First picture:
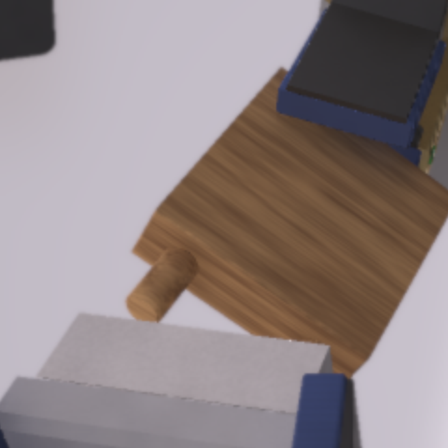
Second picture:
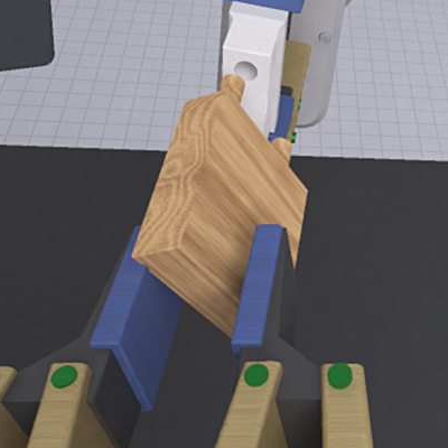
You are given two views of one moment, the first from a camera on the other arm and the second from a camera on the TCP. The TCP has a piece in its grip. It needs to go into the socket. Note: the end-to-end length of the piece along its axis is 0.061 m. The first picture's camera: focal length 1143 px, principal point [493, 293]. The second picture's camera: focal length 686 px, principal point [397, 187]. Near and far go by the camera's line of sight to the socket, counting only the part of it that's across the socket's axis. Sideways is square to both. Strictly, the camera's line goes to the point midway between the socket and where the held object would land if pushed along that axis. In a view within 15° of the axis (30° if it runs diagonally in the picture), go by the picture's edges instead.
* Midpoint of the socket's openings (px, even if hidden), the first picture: [210, 358]
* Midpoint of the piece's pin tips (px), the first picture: [212, 358]
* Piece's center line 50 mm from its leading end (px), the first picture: [336, 182]
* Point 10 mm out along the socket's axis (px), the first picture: [233, 314]
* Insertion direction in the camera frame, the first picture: [-0.18, 0.65, -0.74]
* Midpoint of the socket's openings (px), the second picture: [243, 107]
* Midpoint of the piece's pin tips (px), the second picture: [259, 114]
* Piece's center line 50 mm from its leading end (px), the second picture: [223, 261]
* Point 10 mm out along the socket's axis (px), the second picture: [237, 129]
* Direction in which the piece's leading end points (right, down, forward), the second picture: [0.04, -0.77, 0.64]
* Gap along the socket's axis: 4.5 mm
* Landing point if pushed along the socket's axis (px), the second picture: [261, 104]
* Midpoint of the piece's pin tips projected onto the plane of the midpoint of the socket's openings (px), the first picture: [201, 379]

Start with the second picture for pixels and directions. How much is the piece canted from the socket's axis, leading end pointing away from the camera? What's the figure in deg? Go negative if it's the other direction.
-6.4

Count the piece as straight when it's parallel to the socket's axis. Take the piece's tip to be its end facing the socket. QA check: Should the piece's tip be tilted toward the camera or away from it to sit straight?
The tip should be tilted 6.4° away from the camera.

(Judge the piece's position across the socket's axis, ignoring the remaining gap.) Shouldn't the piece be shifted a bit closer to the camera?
No

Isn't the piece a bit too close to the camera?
Yes

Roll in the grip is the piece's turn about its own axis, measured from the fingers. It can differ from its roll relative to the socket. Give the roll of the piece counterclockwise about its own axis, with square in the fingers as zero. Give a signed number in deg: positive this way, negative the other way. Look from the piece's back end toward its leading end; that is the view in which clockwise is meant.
+21.0

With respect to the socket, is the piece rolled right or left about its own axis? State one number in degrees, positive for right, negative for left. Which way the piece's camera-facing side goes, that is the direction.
-33.5

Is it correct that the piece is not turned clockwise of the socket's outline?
Yes
